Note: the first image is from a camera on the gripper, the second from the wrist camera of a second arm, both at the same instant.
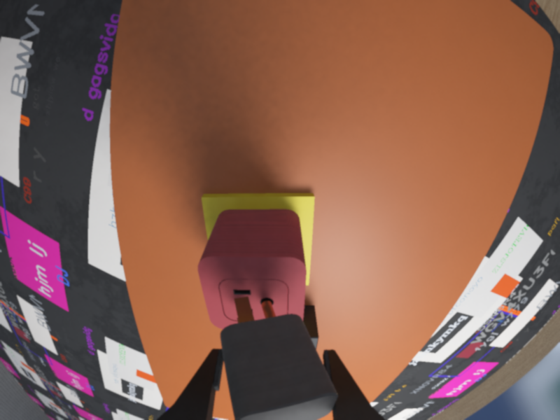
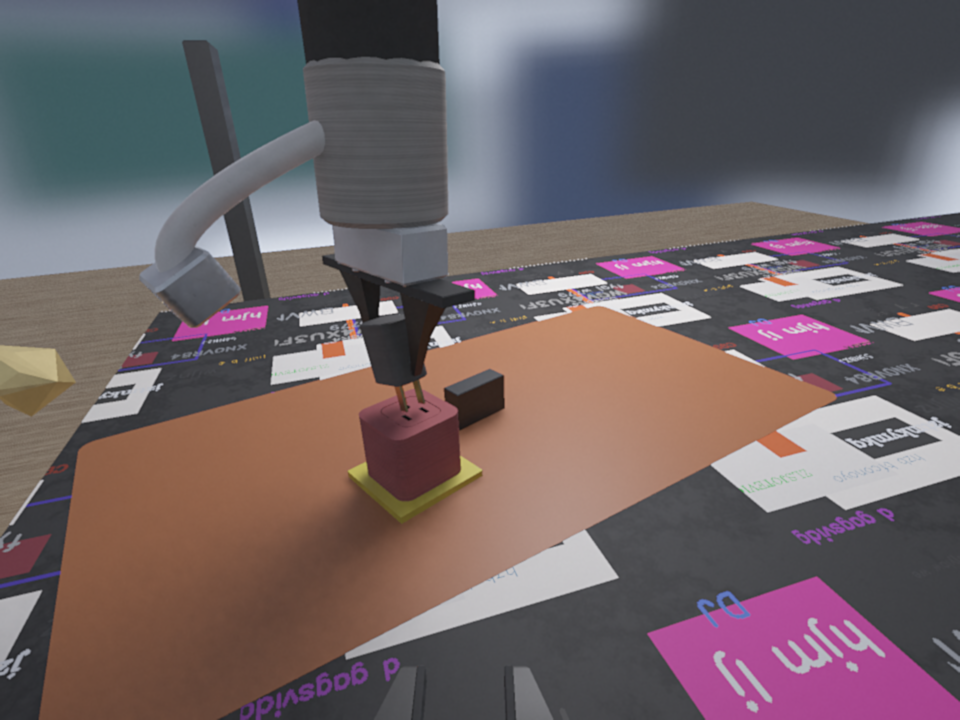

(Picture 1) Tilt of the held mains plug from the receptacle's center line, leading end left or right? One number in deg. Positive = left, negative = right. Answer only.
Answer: 15

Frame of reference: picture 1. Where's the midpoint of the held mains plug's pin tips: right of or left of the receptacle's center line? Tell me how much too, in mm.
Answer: 0.2 mm left

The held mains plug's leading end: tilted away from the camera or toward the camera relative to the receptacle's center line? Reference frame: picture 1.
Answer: Away

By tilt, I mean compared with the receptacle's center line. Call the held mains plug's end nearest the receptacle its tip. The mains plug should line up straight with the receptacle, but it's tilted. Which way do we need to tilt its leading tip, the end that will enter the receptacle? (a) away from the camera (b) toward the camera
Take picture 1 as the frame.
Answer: b

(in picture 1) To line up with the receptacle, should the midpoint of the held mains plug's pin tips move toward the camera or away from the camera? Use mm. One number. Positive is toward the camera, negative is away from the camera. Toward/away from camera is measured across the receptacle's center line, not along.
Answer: -0.8
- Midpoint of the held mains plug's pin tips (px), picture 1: x=253, y=306
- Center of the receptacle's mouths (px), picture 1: x=254, y=302
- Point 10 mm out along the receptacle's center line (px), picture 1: x=252, y=318
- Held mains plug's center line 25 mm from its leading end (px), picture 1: x=266, y=349
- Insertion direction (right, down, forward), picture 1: [0.00, -0.45, 0.89]
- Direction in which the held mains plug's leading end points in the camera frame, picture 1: [-0.26, -0.42, 0.87]
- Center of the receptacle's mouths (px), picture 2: x=410, y=410
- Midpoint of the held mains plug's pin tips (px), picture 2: x=409, y=406
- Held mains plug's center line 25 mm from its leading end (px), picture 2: x=398, y=368
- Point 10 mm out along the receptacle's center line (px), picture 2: x=409, y=396
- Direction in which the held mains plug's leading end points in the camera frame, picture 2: [0.23, 0.94, 0.24]
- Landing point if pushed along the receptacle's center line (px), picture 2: x=409, y=411
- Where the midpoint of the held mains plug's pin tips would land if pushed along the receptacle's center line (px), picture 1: x=254, y=301
